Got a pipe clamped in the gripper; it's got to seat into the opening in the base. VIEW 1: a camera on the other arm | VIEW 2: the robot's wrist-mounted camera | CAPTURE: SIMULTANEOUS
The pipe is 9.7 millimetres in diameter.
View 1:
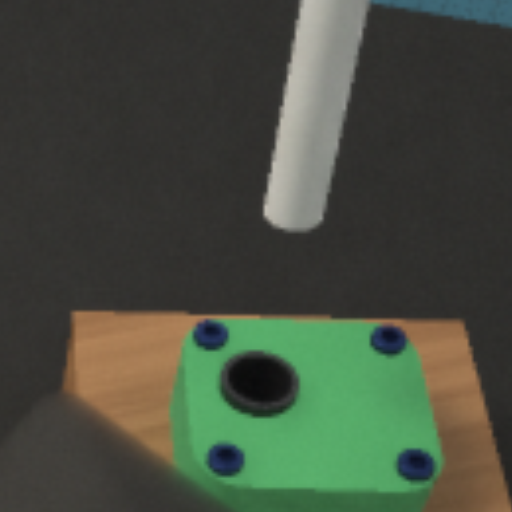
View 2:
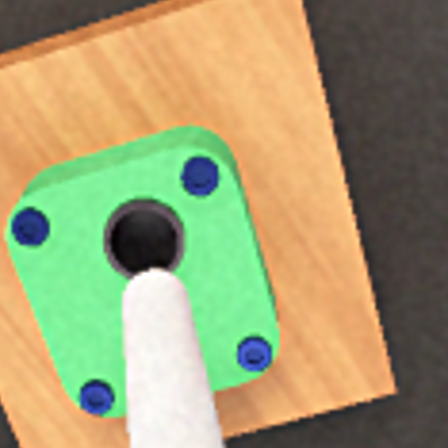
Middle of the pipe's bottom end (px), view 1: [293, 213]
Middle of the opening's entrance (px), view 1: [260, 379]
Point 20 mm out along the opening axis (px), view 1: [282, 301]
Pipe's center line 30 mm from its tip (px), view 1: [325, 50]
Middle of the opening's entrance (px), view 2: [144, 242]
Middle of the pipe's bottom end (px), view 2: [156, 303]
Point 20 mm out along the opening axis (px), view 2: [136, 280]
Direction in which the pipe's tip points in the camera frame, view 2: [-0.09, -0.45, 0.89]
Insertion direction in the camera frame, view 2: [0.01, -0.51, 0.86]
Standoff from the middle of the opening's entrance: 36.1 mm
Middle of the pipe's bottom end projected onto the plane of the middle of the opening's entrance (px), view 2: [167, 230]
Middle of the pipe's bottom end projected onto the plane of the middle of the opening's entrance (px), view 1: [252, 361]
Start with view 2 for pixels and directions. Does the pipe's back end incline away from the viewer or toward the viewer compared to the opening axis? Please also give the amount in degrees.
Toward, 4.5 degrees
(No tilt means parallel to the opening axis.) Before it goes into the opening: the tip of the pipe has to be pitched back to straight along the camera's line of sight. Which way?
Toward the lens
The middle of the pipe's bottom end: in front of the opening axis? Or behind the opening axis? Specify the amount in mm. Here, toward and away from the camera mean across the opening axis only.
In front, 2.9 mm
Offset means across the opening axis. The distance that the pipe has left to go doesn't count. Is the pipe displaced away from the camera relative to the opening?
No
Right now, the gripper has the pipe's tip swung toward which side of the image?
Left
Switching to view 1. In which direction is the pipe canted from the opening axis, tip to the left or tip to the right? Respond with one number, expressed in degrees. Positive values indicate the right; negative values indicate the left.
+3.5
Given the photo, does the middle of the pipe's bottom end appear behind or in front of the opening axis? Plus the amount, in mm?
Behind, 4.1 mm
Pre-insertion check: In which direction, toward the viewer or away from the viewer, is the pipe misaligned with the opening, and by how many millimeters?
Away from the viewer, 4.1 mm
